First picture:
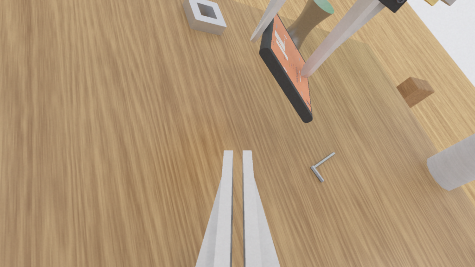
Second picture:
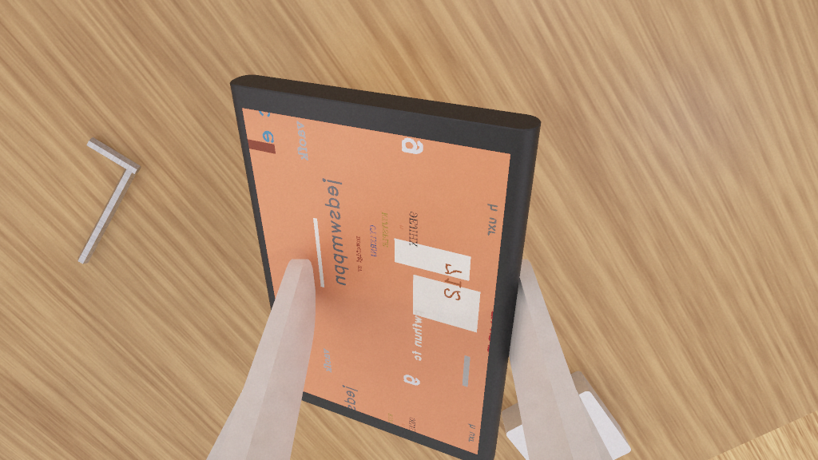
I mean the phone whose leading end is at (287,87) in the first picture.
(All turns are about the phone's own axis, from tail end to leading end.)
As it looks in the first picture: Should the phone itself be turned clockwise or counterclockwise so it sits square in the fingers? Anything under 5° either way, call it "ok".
Counterclockwise
